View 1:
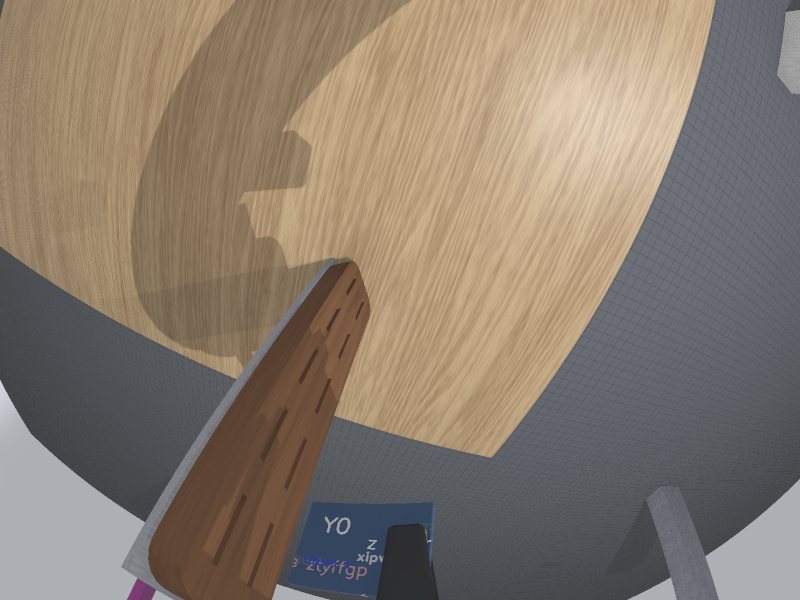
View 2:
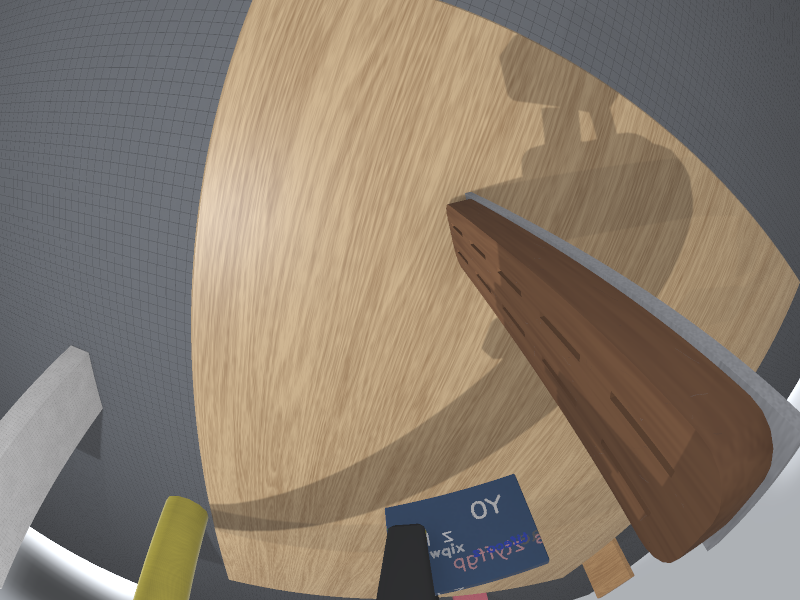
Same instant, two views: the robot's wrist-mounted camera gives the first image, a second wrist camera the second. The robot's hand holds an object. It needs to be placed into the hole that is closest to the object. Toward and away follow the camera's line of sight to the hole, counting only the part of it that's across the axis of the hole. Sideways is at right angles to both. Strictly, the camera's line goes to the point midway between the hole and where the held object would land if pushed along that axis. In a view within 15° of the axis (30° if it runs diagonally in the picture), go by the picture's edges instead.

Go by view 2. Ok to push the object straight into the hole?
Yes. It's lined up and straight, so slide it straight in.
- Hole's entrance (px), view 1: (229, 529)
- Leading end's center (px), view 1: (301, 542)
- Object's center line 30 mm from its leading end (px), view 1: (422, 549)
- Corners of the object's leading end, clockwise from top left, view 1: (312, 501), (315, 505), (291, 585), (286, 582)
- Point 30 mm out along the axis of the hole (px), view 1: (323, 545)
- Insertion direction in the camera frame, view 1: [-0.96, 0.17, 0.20]
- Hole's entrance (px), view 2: (624, 476)
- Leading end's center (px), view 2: (531, 516)
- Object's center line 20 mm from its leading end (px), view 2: (443, 542)
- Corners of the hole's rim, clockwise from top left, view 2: (602, 438), (651, 512), (648, 517), (600, 443)
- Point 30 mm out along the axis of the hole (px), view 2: (505, 525)
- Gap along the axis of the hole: 23.9 mm
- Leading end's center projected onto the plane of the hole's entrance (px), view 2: (624, 475)
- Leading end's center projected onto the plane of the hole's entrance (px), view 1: (230, 529)
